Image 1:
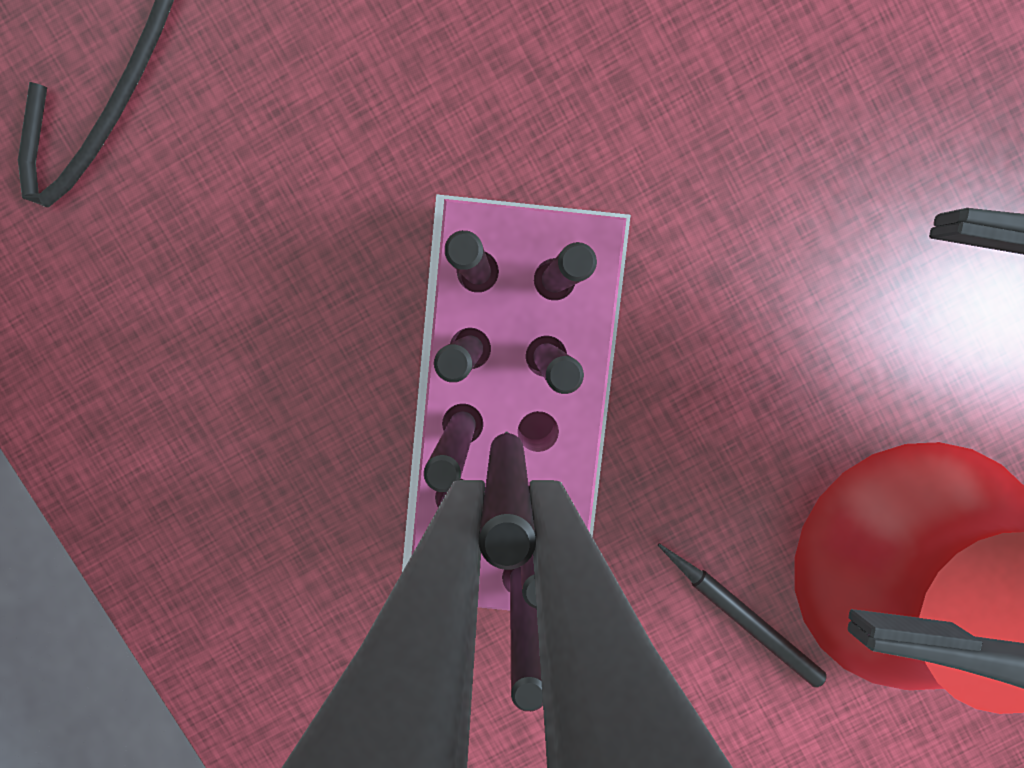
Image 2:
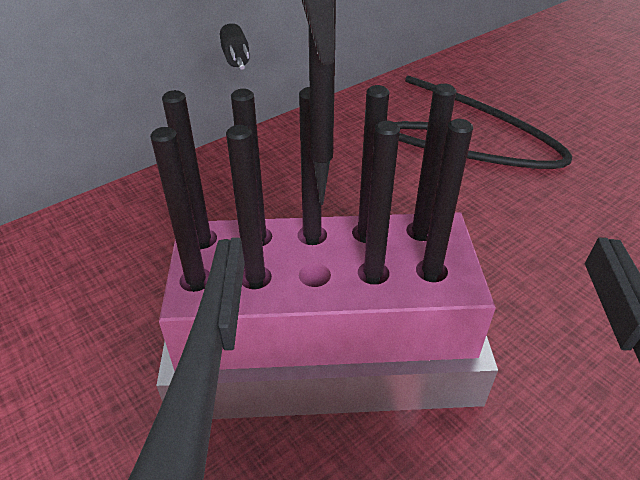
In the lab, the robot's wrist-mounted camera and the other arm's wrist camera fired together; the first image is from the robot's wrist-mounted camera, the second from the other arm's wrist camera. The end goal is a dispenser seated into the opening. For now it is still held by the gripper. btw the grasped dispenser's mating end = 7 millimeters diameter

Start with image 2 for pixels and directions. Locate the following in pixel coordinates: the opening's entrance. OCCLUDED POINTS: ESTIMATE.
(314,275)

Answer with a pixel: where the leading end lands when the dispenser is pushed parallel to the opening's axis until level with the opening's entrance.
(321,256)

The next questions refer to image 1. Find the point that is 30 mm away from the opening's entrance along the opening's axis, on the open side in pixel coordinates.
(542,448)

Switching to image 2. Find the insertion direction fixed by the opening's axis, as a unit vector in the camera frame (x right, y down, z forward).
[0.00, 0.73, 0.69]

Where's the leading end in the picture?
(321,204)

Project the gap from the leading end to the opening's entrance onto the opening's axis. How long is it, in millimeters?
31 mm

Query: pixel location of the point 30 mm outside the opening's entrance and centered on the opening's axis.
(314,224)

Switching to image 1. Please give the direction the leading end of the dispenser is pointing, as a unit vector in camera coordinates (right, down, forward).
[0.00, -0.10, 1.00]

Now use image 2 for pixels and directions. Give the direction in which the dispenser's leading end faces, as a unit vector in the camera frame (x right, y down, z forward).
[0.00, 0.73, 0.69]

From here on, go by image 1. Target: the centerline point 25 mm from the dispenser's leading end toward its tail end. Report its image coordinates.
(506,450)

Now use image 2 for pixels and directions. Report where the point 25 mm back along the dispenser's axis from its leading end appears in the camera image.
(321,154)

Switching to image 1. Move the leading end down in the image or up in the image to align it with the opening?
Down

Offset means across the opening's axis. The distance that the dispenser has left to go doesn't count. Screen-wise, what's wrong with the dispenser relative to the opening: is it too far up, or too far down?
It's too far up on the screen.

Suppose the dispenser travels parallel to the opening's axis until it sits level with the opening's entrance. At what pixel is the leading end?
(506,418)

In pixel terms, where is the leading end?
(506,433)

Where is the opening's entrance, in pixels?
(538,431)
